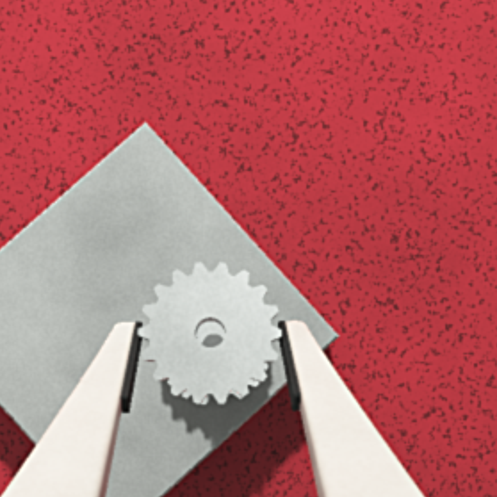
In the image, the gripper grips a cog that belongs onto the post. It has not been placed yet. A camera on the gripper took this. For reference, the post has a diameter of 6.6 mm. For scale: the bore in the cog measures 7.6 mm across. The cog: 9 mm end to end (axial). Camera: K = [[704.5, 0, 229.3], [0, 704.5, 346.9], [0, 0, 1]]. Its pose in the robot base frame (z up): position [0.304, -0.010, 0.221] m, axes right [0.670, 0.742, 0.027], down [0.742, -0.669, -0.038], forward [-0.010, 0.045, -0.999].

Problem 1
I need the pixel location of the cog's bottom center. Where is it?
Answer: (210, 335)

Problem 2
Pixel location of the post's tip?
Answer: (213, 345)

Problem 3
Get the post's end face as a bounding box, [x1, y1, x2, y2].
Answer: [202, 333, 225, 356]

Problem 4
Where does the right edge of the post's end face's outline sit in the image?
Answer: (225, 345)

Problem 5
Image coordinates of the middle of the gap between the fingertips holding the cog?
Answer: (210, 328)

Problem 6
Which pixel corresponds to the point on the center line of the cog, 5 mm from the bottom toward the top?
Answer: (210, 333)

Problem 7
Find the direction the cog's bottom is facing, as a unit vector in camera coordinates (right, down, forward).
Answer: [-0.01, 0.07, 1.00]

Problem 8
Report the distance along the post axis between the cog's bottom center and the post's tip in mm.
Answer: Hard to tell from nearly end-on: roughly 13 to 34 mm. A look from the side would settle it.

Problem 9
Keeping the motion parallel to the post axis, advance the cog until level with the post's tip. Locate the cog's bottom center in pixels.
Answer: (210, 338)

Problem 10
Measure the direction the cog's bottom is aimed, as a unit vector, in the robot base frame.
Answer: [0.03, -0.01, -1.00]

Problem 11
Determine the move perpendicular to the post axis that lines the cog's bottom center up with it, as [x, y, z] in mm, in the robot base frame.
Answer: [2.0, -0.6, 0.0]

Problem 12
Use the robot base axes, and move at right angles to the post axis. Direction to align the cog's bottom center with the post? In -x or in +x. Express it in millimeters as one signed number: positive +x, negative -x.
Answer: 2

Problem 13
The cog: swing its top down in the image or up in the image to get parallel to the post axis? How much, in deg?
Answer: 1.8 deg down

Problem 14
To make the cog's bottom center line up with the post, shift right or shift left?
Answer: right

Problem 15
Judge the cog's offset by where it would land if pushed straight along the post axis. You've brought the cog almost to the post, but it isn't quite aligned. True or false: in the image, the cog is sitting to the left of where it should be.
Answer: True

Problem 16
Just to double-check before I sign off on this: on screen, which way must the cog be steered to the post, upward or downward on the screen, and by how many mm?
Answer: Downward, 2 mm

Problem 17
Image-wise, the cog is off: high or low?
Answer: High
